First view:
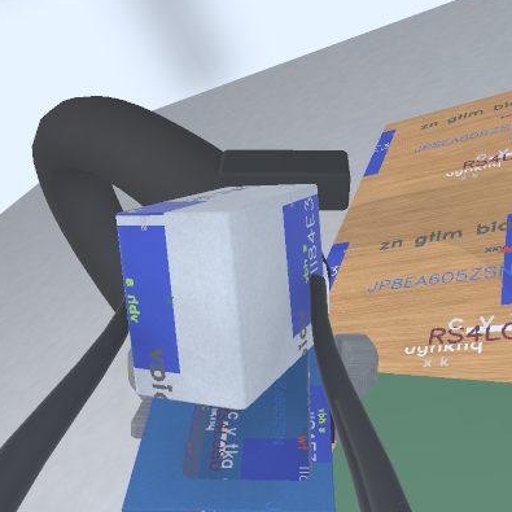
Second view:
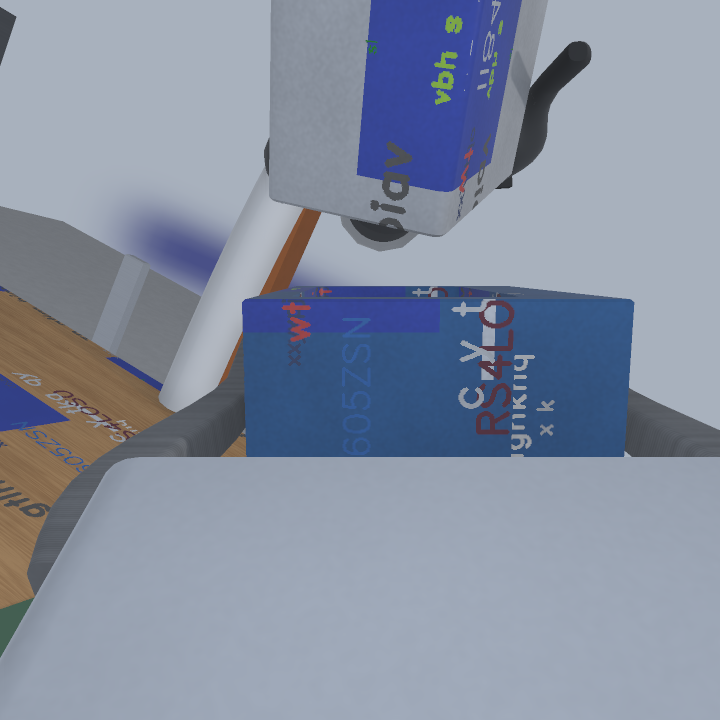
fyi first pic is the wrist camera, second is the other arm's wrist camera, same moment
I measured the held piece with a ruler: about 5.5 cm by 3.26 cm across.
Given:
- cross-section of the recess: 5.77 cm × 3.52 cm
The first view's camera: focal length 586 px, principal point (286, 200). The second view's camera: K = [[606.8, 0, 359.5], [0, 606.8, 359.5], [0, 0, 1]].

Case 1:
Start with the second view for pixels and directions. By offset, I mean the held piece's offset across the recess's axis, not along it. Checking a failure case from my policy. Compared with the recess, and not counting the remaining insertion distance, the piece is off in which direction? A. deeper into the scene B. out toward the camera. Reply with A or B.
A
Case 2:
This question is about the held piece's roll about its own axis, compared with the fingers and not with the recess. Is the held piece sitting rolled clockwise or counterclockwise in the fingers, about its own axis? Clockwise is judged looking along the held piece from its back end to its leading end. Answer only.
clockwise
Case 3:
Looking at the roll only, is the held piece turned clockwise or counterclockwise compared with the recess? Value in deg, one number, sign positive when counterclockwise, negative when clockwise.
-23.1
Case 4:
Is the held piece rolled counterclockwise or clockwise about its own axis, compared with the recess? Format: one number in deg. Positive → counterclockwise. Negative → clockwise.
-23.1
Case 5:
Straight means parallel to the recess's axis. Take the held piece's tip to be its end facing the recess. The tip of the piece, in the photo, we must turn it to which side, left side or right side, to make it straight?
right
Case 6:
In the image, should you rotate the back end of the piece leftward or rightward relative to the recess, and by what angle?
Leftward, 6.4°
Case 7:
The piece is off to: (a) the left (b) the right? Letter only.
b
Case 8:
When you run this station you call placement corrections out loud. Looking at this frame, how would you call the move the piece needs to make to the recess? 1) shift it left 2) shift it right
1
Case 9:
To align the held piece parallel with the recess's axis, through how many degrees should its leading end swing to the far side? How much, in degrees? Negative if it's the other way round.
-21.9
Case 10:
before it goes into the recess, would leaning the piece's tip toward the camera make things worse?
no
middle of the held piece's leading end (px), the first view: (241, 359)
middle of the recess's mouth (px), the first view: (253, 395)
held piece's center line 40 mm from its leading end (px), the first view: (228, 220)
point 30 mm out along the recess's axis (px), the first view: (250, 321)
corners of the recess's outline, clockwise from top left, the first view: (208, 331), (308, 332), (311, 480), (180, 478)
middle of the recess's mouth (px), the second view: (395, 290)
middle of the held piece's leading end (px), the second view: (405, 185)
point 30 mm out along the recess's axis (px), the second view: (397, 131)
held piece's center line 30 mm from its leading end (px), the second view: (427, 15)
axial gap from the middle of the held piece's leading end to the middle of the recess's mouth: 21.0 mm
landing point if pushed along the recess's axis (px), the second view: (404, 289)
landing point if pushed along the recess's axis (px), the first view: (244, 411)
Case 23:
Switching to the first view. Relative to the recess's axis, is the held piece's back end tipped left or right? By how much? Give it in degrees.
left, 2.6°
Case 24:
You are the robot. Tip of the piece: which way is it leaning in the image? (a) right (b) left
a
